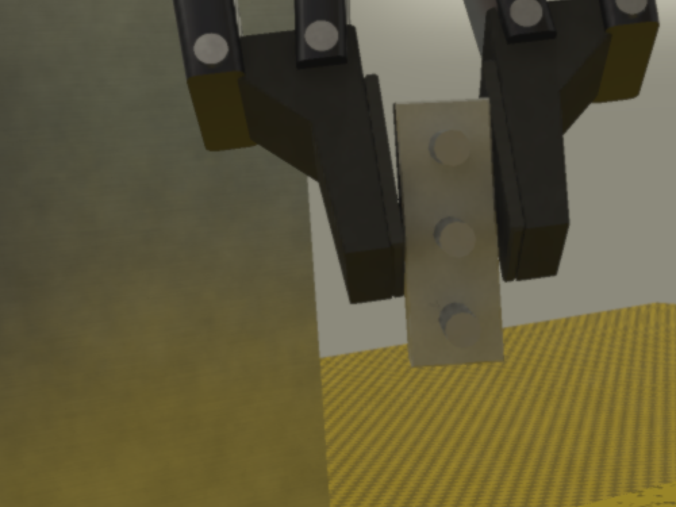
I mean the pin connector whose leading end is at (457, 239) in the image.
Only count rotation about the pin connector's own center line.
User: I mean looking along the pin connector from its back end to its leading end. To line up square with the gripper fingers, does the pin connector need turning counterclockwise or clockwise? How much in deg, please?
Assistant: Clockwise, 4.4 degrees
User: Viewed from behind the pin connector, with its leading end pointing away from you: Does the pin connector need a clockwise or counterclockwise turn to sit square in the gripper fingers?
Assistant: Clockwise
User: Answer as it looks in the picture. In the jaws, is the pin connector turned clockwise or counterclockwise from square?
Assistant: Clockwise
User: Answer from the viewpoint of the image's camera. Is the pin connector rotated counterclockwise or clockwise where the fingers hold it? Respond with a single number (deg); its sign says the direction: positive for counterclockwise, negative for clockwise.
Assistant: -4.4
